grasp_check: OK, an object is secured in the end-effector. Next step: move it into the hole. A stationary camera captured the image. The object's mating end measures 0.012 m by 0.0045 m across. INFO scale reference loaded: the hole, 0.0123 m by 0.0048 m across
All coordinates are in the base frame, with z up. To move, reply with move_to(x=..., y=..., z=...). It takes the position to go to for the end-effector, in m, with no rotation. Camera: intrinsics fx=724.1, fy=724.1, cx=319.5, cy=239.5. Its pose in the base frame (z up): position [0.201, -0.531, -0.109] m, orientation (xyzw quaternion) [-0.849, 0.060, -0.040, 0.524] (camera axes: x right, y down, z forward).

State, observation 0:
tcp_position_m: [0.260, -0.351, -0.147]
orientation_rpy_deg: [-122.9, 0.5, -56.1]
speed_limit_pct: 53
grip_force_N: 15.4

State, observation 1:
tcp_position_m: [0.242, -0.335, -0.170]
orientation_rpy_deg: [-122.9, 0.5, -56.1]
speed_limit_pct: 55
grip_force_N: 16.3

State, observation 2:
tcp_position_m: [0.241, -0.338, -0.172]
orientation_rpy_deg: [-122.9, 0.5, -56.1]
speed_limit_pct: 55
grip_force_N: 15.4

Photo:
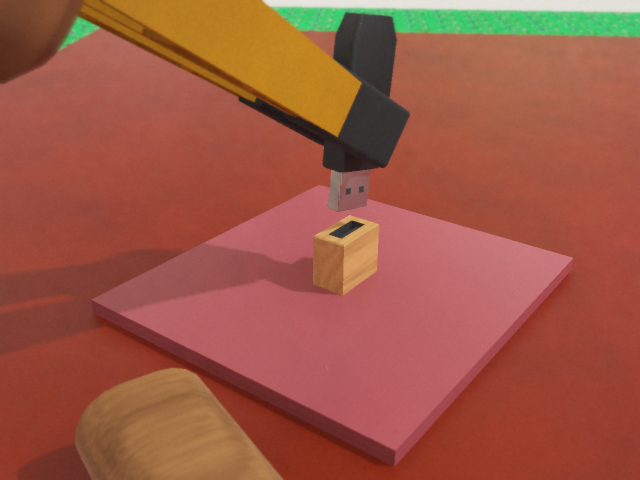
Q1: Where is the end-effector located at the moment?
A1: [0.241, -0.338, -0.172]
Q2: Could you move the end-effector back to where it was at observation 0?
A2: move_to(x=0.260, y=-0.351, z=-0.147)
